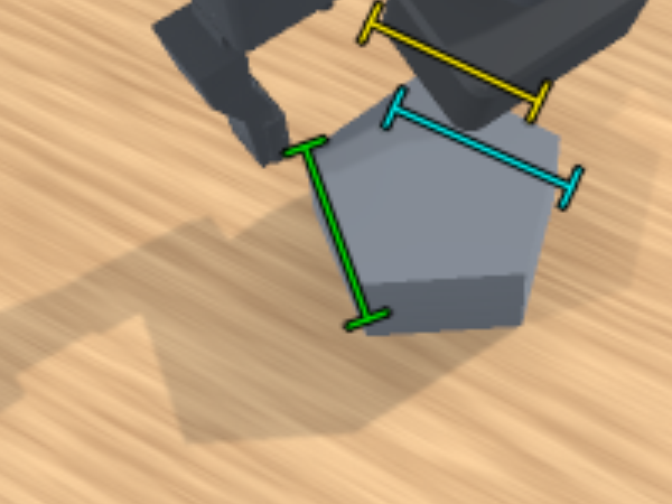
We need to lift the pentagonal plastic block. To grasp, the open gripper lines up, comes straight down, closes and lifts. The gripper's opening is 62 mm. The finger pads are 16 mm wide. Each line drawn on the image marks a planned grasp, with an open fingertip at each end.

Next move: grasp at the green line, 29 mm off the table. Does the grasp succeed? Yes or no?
Yes
